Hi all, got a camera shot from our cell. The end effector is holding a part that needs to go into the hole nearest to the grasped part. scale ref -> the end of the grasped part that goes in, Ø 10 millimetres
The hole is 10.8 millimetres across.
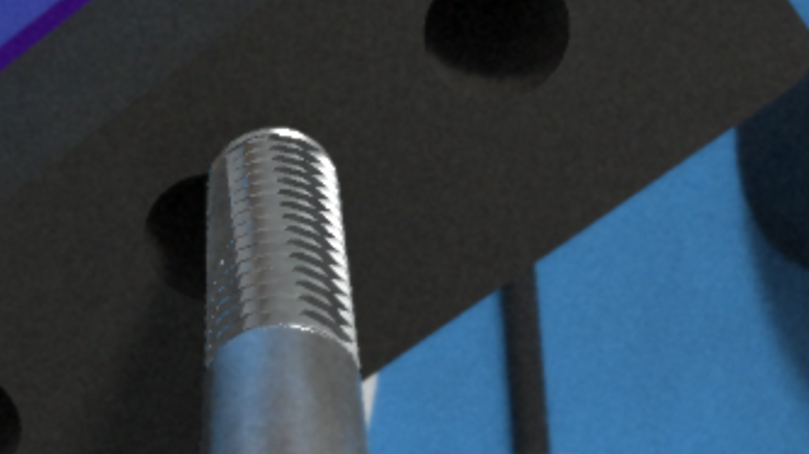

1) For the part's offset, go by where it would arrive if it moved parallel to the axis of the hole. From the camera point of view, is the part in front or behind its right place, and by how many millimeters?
In front, 5.1 mm
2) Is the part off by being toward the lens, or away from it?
Toward the lens, 5.1 mm.
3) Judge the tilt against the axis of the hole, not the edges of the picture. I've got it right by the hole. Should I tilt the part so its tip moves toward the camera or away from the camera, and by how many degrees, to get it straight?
Tip away from the camera, 7°
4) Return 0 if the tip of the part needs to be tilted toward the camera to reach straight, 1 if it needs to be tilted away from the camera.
1
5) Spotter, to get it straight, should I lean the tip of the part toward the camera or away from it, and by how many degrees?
Away from the camera, 7°
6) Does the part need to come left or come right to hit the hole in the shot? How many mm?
Left, 4.5 mm
